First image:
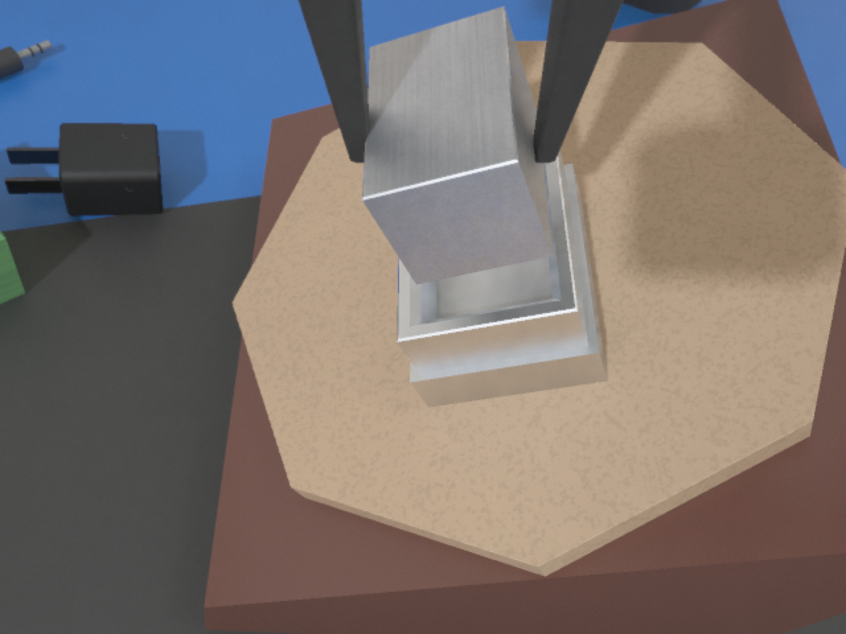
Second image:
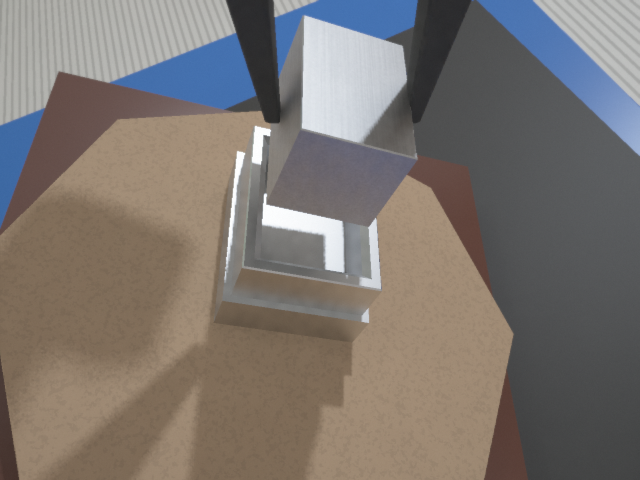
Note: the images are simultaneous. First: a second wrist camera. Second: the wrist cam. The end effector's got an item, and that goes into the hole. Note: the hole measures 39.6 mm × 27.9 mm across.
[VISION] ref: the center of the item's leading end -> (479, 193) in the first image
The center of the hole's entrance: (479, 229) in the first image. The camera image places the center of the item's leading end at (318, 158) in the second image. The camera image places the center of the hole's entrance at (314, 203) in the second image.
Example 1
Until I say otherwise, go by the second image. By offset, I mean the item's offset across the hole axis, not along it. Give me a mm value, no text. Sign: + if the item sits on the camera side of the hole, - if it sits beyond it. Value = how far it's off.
-1.5

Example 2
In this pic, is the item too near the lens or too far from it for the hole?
Too far

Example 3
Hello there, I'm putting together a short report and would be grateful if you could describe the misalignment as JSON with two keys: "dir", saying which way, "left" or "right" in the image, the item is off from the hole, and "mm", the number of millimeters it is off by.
{"dir": "left", "mm": 4.5}

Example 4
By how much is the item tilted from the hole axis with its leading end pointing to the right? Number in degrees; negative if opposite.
-2

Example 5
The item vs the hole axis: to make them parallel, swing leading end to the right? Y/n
Yes
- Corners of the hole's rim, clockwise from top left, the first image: (418, 175), (535, 148), (551, 293), (418, 317)
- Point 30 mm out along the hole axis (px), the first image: (438, 133)
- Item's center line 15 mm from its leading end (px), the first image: (456, 142)
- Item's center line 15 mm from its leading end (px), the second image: (339, 118)
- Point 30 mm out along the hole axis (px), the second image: (353, 128)
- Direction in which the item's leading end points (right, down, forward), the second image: [-0.34, 0.54, 0.77]
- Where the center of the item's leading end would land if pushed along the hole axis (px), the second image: (301, 192)
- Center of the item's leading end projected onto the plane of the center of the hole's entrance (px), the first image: (496, 237)
